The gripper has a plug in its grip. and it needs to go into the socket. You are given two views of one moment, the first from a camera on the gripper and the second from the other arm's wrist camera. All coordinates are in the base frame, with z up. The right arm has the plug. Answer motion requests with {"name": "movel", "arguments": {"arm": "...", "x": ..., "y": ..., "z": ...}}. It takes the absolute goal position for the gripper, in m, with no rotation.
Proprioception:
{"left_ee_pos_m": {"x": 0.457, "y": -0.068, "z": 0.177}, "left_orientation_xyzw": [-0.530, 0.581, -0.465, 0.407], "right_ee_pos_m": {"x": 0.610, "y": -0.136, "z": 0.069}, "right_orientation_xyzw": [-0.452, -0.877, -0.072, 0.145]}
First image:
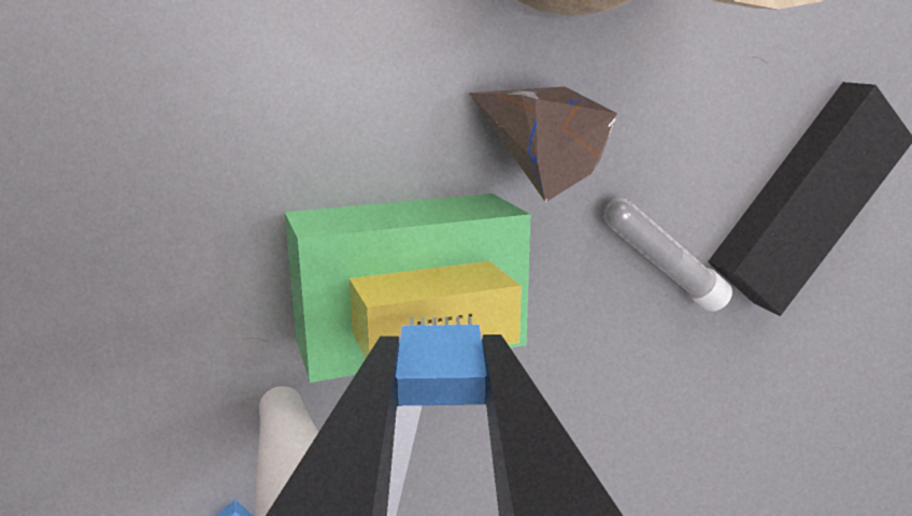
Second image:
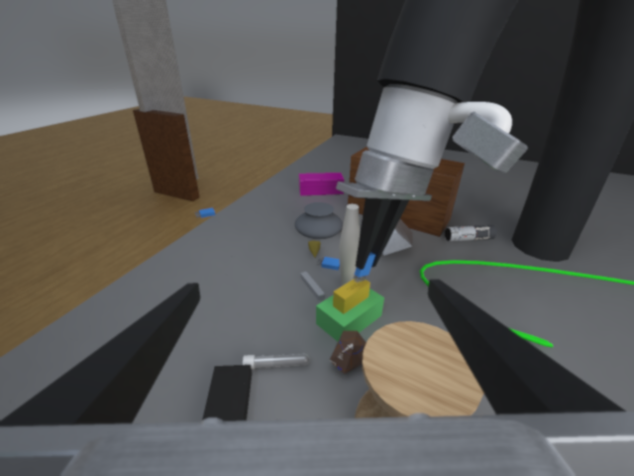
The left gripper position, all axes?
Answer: {"x": 0.457, "y": -0.068, "z": 0.177}
